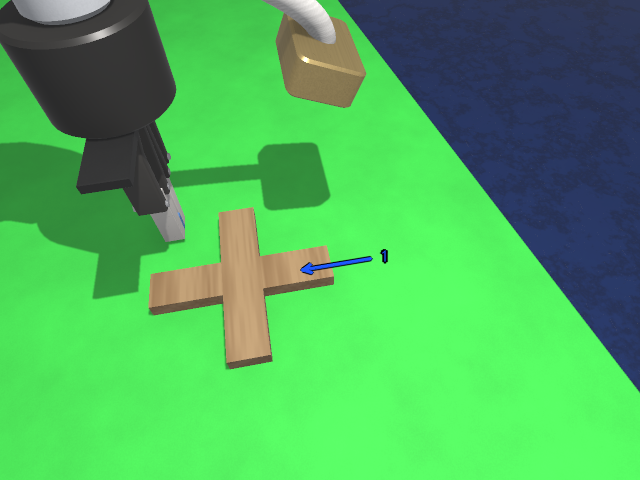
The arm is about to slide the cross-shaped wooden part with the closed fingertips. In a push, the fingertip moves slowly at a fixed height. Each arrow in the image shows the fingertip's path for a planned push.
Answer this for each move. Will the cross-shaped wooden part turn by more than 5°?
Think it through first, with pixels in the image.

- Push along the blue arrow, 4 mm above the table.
Center of mass: [242, 279]
Path: [370, 258] to [303, 269]
The line of the push goes through the center of mass.
That leaves almost no lever to turn it.
Answer: No.
